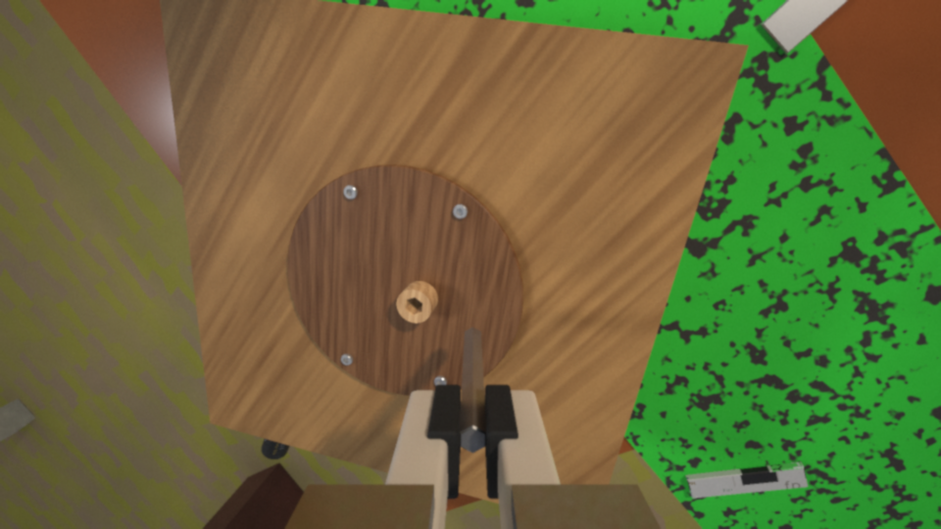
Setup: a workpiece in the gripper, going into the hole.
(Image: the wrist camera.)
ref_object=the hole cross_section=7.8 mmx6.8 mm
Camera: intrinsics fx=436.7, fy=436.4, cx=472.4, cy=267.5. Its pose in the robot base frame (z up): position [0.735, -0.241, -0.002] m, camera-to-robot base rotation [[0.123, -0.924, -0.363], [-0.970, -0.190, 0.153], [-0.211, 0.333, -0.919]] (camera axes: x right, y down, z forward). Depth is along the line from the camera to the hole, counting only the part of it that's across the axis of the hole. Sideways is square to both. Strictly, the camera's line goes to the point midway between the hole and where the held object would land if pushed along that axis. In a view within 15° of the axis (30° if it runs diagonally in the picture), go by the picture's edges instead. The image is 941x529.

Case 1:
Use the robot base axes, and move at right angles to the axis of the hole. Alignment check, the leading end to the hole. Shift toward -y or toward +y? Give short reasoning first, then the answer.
Move to the right ≈ -25.8 mm, along [-0.38, -0.92, 0.00]
Move away from the viewer ≈ 10.7 mm, along [-0.92, 0.38, 0.00]
y: -25.8 × -0.92 + 10.7 × 0.38 = 27.8 mm
=> +y
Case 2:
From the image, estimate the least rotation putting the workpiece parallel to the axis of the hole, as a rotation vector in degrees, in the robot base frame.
[-11, -9, 0]
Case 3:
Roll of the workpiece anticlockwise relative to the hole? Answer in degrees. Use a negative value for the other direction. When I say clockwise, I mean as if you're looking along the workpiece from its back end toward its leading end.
8
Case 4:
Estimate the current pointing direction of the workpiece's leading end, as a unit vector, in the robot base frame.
[-0.16, 0.19, -0.97]
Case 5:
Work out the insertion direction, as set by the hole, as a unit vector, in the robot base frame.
[0.00, 0.00, -1.00]
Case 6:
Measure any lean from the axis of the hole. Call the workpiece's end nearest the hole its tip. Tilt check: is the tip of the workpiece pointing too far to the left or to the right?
left
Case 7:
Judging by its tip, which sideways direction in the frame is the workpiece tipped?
Left
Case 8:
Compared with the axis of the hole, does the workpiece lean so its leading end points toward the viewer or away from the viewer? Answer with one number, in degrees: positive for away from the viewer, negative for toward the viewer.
13
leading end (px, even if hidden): (472, 335)
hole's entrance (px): (413, 306)
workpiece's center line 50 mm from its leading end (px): (472, 403)
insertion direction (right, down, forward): [0.21, -0.33, 0.92]
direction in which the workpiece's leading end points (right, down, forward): [0.00, -0.21, 0.98]
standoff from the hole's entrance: 12.8 mm
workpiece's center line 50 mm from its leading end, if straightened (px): (434, 422)
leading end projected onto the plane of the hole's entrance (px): (479, 320)
